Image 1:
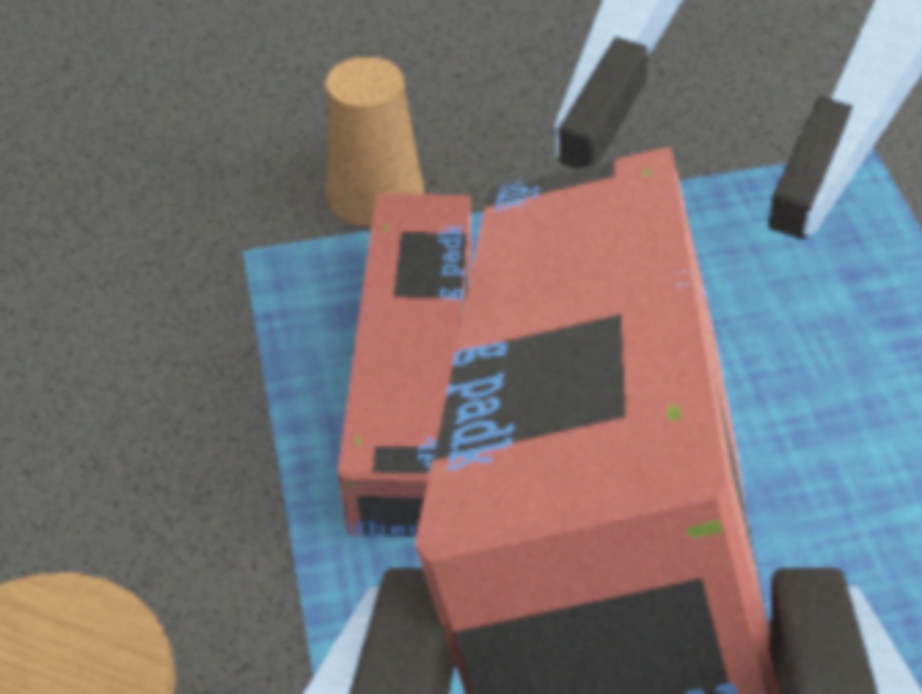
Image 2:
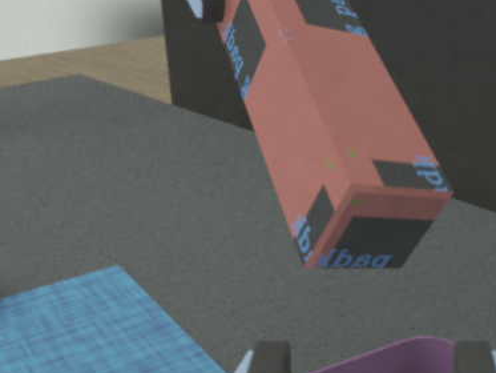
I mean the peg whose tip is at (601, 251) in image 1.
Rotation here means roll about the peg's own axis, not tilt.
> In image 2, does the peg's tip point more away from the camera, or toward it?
toward

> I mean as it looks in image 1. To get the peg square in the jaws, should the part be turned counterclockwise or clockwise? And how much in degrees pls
14° clockwise

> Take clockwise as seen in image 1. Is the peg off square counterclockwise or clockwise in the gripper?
counterclockwise

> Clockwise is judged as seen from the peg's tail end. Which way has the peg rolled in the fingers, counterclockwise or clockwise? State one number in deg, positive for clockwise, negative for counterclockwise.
-14

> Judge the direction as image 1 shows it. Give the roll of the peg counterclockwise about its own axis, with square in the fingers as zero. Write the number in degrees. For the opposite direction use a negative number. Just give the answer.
14
